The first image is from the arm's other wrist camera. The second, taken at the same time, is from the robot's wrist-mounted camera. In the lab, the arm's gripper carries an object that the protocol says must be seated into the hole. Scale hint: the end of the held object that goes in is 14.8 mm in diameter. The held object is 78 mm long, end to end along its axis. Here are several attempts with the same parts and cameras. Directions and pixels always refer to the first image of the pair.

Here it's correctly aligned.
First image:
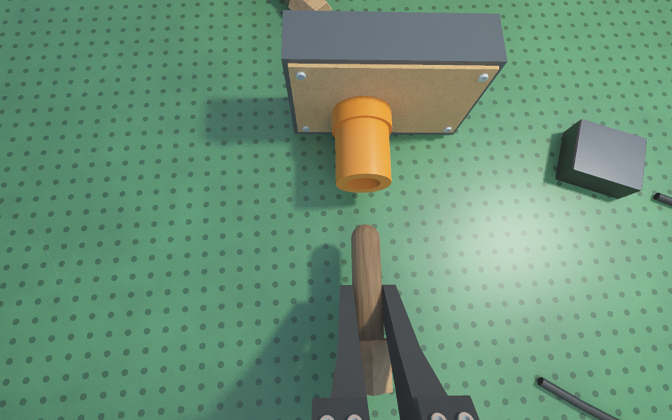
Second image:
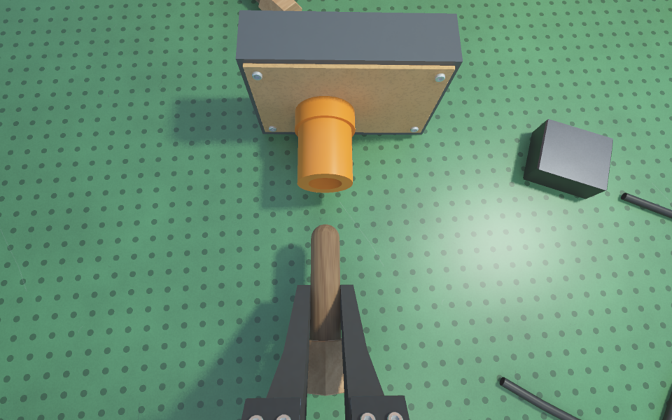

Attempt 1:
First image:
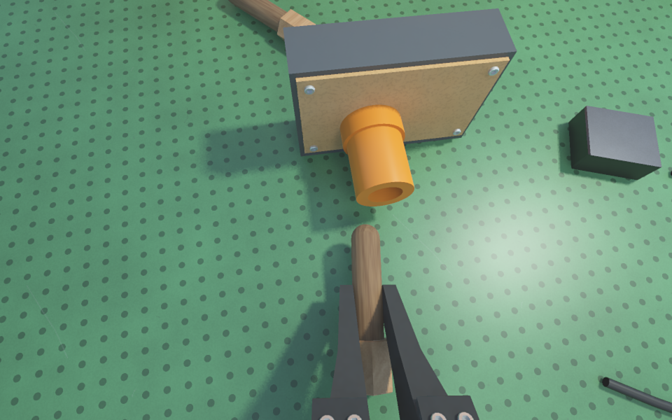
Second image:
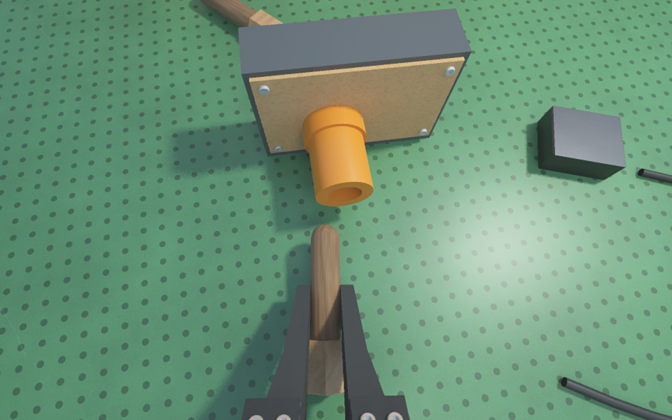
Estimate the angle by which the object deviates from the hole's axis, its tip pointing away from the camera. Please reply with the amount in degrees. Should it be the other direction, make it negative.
-4
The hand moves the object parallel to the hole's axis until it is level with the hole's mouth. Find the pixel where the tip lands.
(361, 204)

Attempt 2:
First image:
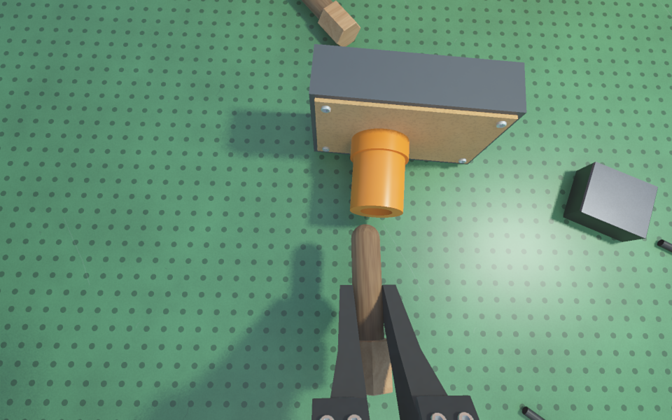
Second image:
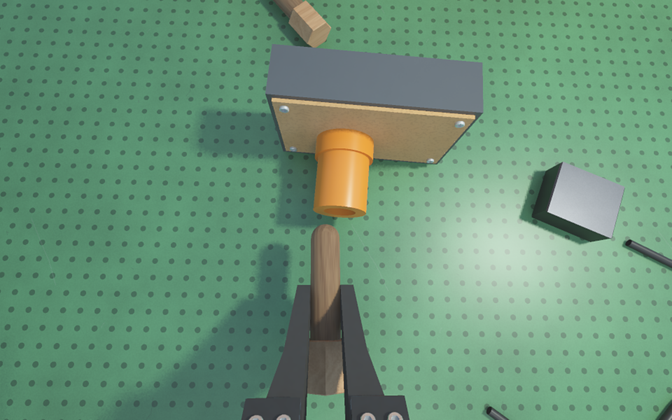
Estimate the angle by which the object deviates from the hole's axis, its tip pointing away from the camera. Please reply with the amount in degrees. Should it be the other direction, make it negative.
+2
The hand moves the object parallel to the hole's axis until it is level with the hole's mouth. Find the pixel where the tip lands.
(366, 205)
